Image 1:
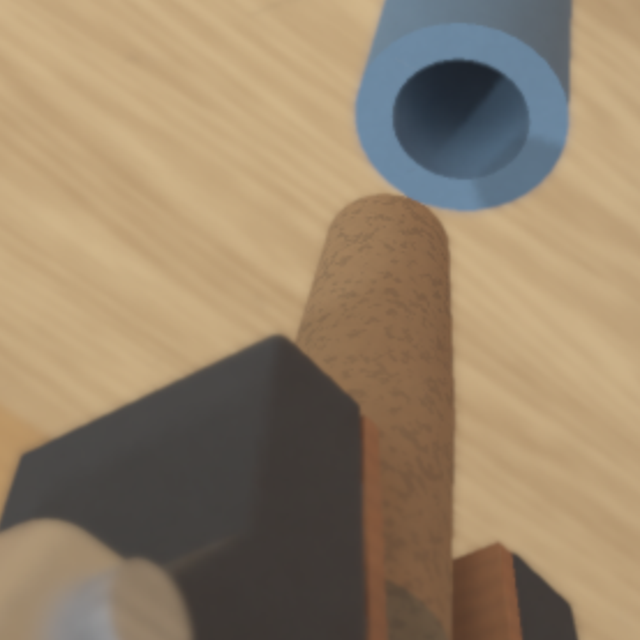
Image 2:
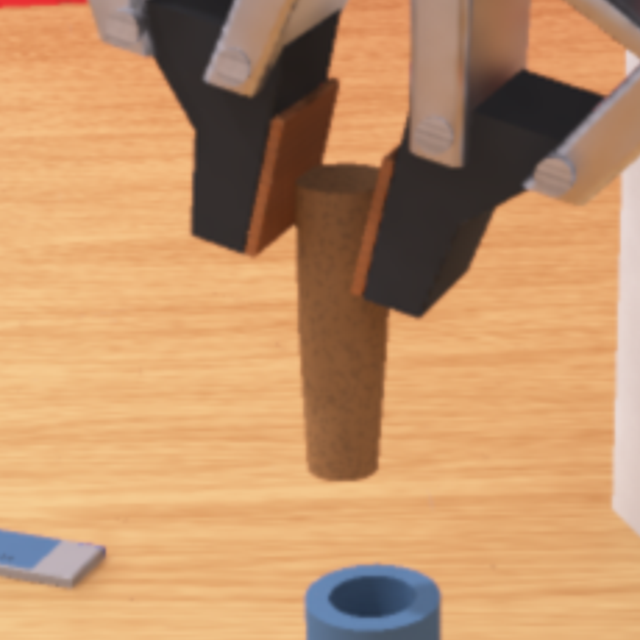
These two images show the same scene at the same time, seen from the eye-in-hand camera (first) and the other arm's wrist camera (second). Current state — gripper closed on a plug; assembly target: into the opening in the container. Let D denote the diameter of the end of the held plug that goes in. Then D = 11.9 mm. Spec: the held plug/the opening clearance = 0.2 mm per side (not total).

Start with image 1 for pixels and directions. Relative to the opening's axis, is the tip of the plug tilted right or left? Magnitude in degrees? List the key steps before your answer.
Tip at (387,246)
20 mm back along its center line: (366,412)
If it were straight, that would be at (352,410)
The difference has a component of 13.8 px right
At about 15.11 px/mm, that's 13.8 / 15.11 = 0.9 mm
Its tail end leans asin(0.9 / 20) = 3° that way, so its tip points left
=> left, 3°
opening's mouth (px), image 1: (460,120)
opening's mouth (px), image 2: (372,596)
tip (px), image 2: (342,467)
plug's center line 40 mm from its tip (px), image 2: (343,180)
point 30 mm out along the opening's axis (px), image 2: (365,401)
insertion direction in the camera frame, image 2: [0.07, 0.86, 0.51]
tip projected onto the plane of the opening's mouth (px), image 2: (348,604)
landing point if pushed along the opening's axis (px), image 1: (415,116)
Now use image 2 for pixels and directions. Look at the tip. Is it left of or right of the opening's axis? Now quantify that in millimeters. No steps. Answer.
left, 3.4 mm
